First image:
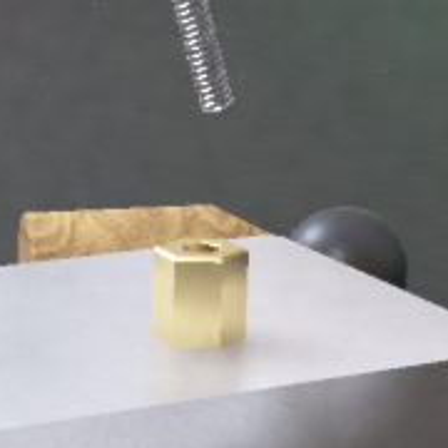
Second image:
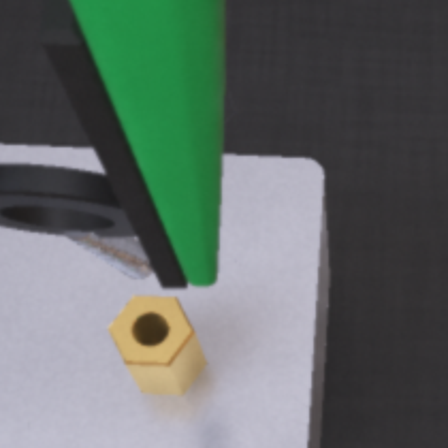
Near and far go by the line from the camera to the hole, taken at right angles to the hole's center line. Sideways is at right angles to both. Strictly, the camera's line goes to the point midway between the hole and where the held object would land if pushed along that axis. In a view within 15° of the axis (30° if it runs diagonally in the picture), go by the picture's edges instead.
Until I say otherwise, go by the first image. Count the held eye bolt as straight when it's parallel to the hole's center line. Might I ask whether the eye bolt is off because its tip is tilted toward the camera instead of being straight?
No
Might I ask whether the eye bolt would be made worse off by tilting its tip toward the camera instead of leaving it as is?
No
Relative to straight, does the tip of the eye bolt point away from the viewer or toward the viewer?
away
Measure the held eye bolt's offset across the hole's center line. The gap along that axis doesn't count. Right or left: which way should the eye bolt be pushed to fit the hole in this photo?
It should be pushed to the left.
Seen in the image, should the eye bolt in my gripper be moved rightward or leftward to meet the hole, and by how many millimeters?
Leftward, 1.6 mm
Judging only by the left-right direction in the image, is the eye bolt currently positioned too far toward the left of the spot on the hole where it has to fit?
No
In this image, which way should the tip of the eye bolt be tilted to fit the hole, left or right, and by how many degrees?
Left, 16 degrees
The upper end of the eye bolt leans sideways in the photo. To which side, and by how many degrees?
Left, 16°
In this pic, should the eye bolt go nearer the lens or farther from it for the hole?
Farther
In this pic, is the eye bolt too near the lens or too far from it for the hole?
Too near
